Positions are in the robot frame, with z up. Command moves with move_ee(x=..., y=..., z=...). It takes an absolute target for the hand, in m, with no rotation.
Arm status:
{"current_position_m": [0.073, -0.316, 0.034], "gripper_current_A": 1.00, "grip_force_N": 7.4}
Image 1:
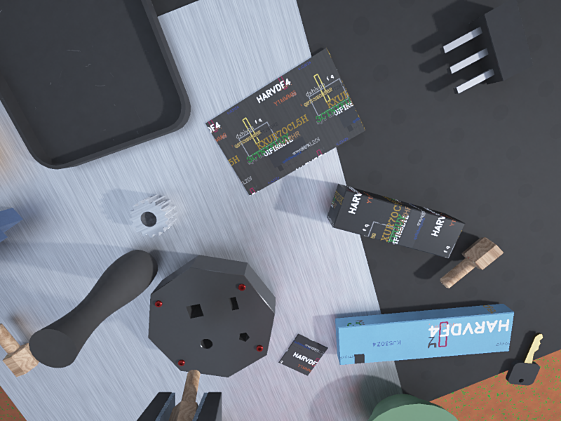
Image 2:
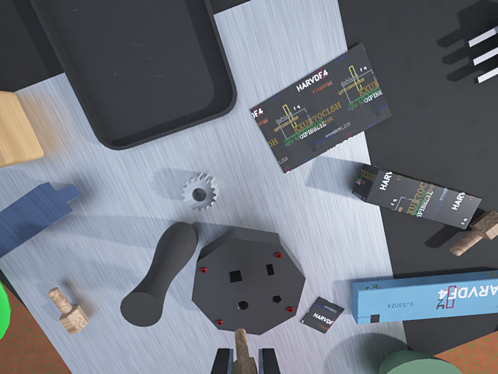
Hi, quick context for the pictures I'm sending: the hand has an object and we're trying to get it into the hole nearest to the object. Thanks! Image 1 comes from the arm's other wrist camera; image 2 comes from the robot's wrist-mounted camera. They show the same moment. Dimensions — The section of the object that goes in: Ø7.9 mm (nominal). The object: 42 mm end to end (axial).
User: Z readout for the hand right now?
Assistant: 0.034 m
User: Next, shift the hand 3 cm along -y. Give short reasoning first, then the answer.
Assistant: Now at [0.073, -0.316, 0.034]
Move by [0.000, -0.030, 0.000]
x: 0.073 + 0.000 = 0.073
y: -0.316 - 0.030 = -0.346
z: 0.034 + 0.000 = 0.034
Answer: move_ee(x=0.073, y=-0.346, z=0.034)
